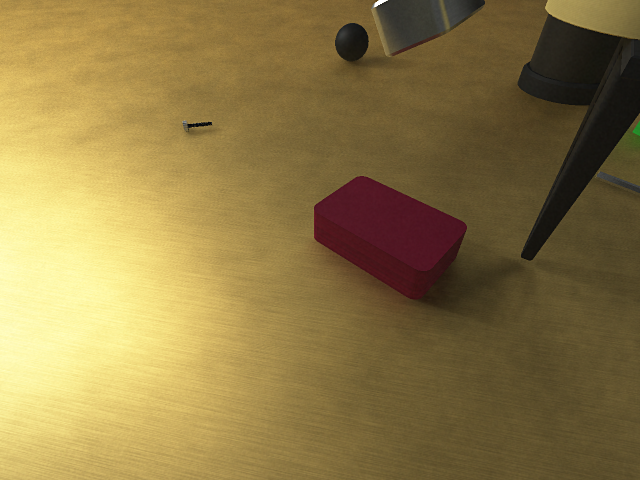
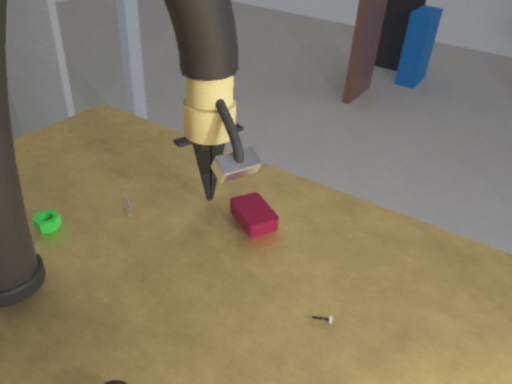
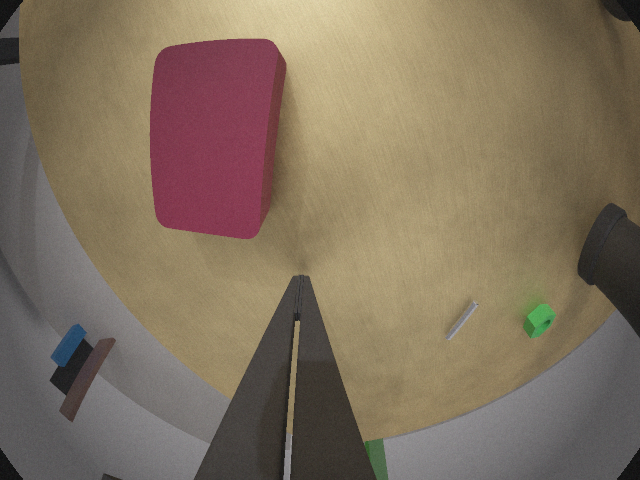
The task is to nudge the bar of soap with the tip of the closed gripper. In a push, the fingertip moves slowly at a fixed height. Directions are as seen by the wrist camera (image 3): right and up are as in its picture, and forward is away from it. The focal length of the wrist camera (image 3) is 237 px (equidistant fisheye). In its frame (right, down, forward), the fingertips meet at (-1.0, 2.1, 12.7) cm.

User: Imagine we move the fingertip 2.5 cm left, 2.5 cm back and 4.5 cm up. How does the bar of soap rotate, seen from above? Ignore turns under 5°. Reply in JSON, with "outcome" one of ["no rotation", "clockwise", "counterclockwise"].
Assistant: {"outcome": "no rotation"}

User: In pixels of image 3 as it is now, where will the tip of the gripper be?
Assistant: (242, 188)

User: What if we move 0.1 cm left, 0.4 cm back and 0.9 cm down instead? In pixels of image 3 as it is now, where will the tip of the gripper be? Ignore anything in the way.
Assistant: (299, 296)

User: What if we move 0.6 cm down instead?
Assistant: (301, 289)

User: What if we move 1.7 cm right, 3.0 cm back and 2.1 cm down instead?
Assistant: (337, 337)

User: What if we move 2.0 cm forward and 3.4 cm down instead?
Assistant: (304, 325)
